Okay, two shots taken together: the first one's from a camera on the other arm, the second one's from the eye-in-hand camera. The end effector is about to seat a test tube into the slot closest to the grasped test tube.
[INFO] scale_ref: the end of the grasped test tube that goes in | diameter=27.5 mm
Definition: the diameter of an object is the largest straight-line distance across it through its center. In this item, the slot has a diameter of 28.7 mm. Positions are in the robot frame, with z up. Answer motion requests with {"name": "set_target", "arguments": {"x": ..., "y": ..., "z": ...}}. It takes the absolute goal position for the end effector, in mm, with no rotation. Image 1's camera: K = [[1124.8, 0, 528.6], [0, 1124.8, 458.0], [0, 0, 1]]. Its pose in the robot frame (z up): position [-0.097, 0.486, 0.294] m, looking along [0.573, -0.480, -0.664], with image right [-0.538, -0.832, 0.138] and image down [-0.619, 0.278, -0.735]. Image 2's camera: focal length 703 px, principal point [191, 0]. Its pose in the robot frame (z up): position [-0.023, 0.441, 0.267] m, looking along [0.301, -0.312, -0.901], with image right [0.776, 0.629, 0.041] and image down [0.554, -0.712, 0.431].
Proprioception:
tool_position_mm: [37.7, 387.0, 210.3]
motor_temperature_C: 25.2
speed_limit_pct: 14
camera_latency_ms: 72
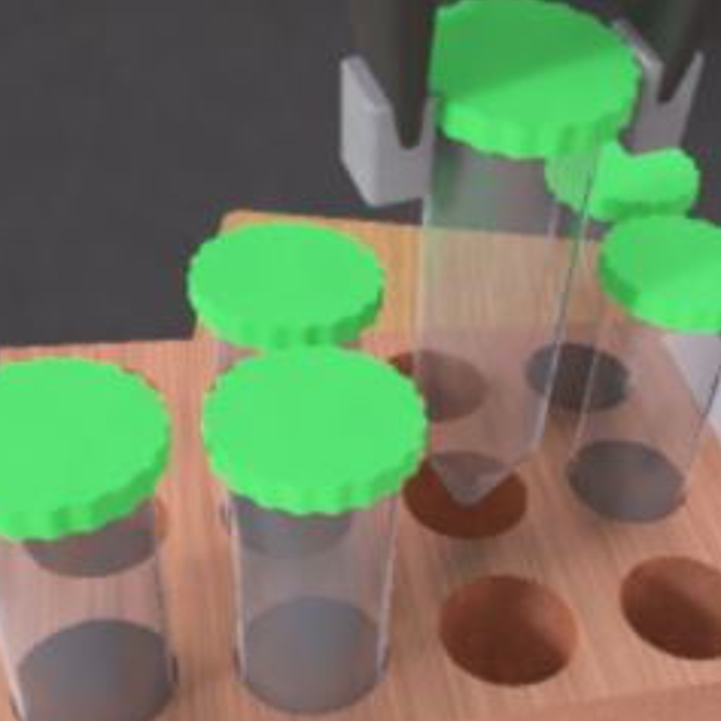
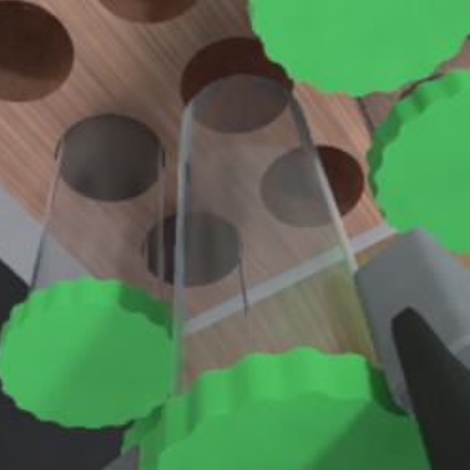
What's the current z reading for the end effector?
210.3
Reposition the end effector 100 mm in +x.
{"name": "set_target", "arguments": {"x": 137.7, "y": 387.0, "z": 210.3}}
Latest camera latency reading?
72 ms
